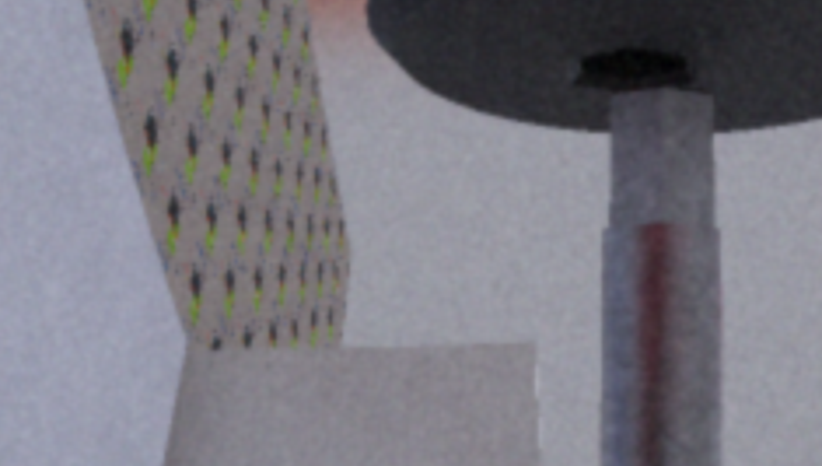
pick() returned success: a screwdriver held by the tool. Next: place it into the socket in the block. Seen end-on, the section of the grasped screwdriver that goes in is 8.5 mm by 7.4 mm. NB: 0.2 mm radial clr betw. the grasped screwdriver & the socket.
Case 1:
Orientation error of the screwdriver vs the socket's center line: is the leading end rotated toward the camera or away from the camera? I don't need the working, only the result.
toward
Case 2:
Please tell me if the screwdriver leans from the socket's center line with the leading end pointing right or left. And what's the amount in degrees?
right, 1.0°
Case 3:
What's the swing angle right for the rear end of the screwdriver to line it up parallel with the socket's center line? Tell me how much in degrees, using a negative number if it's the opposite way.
1.0
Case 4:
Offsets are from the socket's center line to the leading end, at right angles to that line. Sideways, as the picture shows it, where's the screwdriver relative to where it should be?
Too far right
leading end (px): (661, 94)
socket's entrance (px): (632, 71)
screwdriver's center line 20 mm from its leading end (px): (661, 370)
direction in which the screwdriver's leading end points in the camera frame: [0.00, -0.96, 0.28]
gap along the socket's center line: 2 mm
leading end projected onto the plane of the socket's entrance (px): (660, 71)
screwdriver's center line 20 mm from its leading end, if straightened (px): (666, 369)
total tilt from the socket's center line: 4.7°
